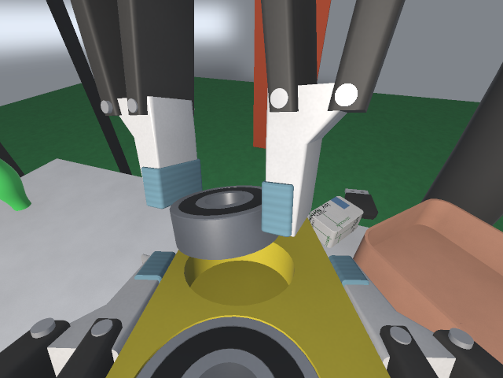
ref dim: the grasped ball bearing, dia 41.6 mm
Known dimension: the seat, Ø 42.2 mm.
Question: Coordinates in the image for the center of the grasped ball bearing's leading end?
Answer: (229, 231)

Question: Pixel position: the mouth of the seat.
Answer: (240, 262)

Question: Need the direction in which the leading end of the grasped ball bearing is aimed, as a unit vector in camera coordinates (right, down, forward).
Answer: [0.09, 0.96, 0.25]

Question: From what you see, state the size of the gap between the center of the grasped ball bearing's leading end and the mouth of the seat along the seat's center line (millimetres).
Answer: 9.9

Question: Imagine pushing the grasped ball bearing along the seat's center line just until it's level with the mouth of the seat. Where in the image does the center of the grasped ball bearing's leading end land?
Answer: (229, 252)

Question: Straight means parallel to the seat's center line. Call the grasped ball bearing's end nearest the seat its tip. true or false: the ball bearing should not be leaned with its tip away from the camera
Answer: false

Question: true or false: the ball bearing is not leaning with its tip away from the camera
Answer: true

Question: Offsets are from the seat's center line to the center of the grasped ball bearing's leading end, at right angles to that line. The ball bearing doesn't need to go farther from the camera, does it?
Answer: No, it doesn't.

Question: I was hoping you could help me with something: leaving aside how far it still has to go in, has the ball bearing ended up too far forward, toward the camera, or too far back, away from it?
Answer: back

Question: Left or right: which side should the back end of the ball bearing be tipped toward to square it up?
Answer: Right
